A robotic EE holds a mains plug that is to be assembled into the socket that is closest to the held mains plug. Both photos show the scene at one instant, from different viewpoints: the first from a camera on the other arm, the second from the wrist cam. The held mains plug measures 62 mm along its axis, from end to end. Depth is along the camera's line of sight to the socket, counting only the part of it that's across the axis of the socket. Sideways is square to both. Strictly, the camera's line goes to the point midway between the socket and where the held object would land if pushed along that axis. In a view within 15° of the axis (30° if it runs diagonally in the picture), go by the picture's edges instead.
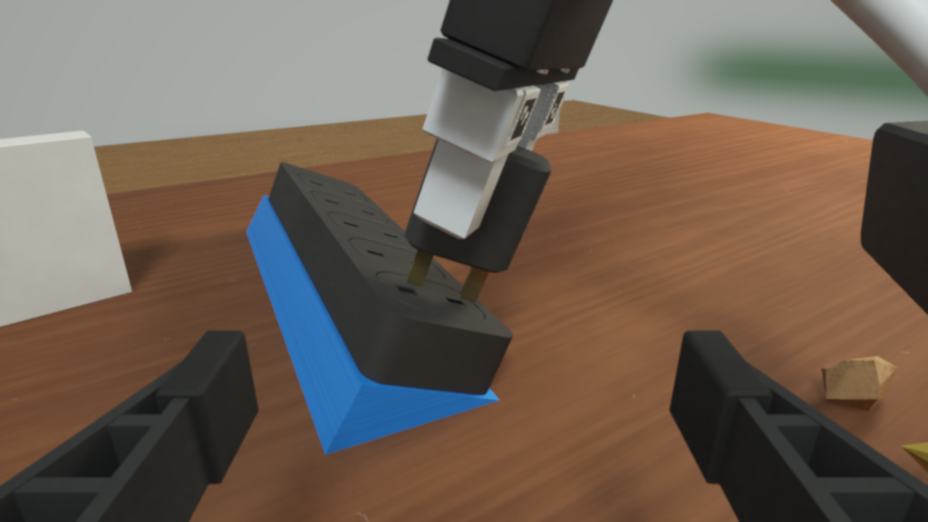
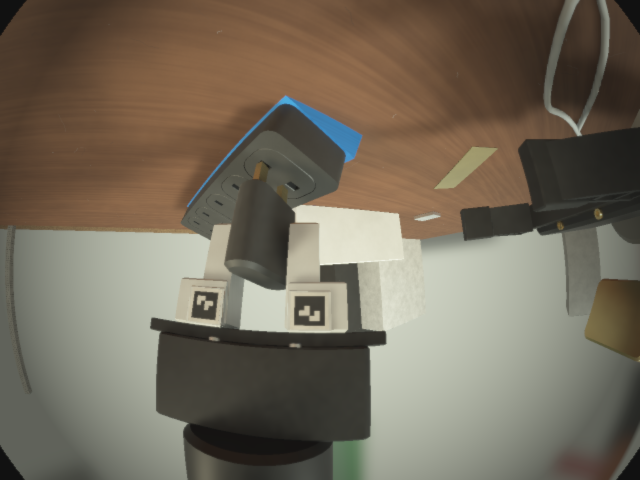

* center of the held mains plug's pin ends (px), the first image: (441, 290)
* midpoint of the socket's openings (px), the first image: (431, 295)
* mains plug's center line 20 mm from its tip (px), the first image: (458, 246)
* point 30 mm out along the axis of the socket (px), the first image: (460, 224)
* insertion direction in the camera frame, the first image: [-0.38, 0.90, 0.21]
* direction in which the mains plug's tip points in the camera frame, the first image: [-0.34, 0.84, 0.43]
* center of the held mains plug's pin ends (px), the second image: (273, 177)
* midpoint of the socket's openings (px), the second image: (278, 176)
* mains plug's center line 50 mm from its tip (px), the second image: (262, 256)
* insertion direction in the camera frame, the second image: [0.23, -0.88, 0.41]
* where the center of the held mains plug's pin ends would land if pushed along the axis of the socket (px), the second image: (274, 173)
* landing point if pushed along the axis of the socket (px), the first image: (438, 297)

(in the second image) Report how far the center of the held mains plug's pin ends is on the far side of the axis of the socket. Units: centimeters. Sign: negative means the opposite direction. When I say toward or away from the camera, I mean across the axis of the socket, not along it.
-0.13

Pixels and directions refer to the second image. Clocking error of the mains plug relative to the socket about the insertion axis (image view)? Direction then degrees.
CW 22 deg

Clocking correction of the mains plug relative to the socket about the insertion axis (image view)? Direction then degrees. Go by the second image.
CCW 22 deg

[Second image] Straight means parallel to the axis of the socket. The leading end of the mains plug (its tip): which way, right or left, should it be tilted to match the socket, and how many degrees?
Right, 12°

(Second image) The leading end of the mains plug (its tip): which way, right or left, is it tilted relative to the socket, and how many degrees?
Left, 12°

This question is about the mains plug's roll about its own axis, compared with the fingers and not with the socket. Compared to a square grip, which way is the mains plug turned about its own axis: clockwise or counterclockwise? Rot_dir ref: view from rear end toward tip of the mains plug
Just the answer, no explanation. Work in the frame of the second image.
counterclockwise

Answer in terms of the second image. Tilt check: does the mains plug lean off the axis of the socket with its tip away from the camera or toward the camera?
away

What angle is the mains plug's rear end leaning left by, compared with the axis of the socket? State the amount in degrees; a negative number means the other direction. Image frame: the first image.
1
